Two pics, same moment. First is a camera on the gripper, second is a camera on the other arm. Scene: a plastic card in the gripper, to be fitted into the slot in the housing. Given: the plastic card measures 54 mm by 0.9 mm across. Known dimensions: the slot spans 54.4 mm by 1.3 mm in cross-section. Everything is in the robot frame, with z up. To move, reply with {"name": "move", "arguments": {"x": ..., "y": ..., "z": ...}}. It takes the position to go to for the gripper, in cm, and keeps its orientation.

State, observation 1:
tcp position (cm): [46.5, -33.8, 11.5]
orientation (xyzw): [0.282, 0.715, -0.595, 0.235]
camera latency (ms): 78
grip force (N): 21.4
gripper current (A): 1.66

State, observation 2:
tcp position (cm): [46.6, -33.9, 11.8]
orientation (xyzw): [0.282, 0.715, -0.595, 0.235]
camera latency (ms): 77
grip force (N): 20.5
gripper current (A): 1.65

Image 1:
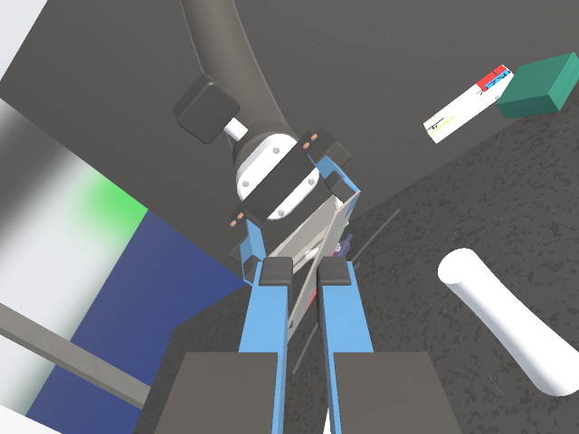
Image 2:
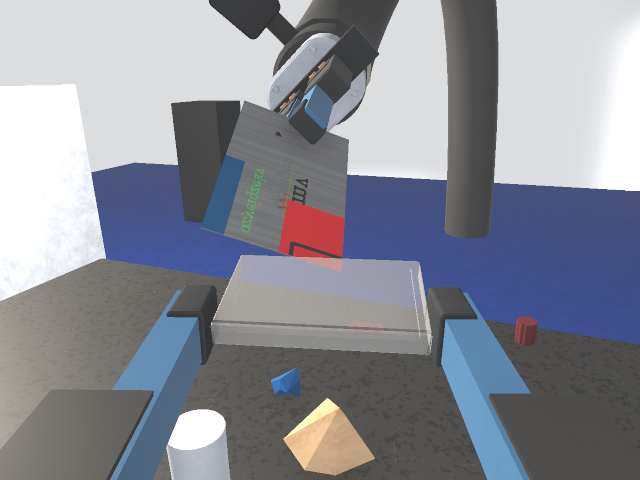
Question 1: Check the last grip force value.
20.5 N
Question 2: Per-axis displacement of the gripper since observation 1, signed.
[0.1, -0.1, 0.3]
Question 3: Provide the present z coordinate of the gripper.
11.8 cm
